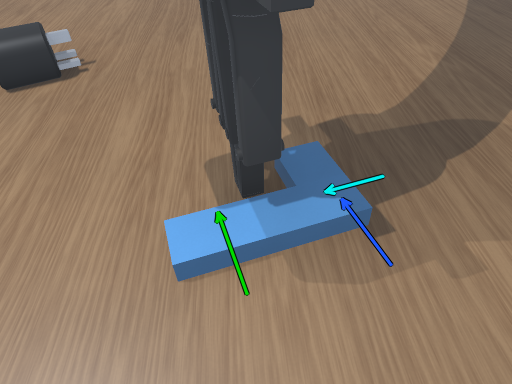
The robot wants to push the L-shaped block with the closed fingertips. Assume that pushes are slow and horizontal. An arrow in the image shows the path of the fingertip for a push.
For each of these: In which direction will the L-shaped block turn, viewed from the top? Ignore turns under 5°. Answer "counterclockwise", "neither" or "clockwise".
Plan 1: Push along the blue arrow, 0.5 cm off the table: counterclockwise
